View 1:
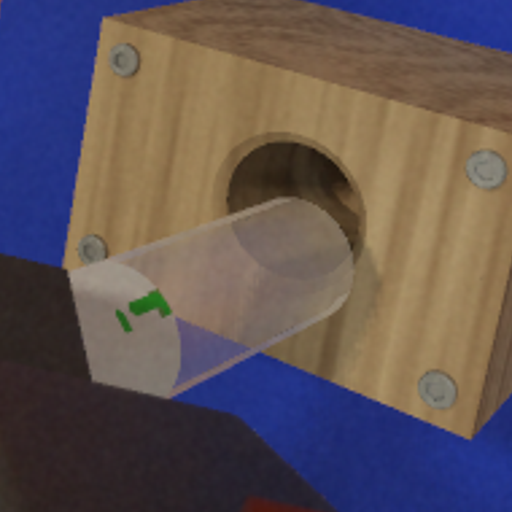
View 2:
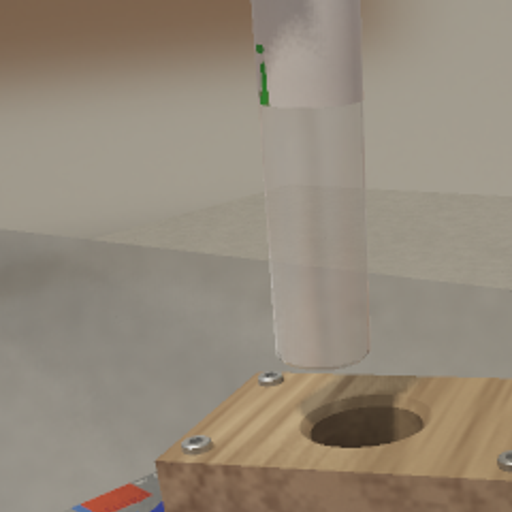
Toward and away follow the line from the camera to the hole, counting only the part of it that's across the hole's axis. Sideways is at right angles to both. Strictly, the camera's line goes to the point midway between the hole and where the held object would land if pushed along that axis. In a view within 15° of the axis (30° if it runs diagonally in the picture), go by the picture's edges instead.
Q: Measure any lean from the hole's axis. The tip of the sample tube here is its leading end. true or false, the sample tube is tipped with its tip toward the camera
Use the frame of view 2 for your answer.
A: false
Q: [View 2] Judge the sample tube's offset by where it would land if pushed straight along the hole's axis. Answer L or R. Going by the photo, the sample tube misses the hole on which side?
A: L
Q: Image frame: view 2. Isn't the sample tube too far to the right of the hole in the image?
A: No
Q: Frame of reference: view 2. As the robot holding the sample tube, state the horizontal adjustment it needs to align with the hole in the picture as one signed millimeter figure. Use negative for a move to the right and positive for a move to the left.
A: -6 mm
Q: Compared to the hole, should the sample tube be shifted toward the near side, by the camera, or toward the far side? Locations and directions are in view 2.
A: Toward the near side, 4 mm.
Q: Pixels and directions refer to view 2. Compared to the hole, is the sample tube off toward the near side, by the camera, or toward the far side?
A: Toward the far side, 4 mm.
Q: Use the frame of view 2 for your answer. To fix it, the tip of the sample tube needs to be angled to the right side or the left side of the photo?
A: It needs to be angled to the right side.
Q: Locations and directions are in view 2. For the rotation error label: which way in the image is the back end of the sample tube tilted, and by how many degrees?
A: Right, 4°
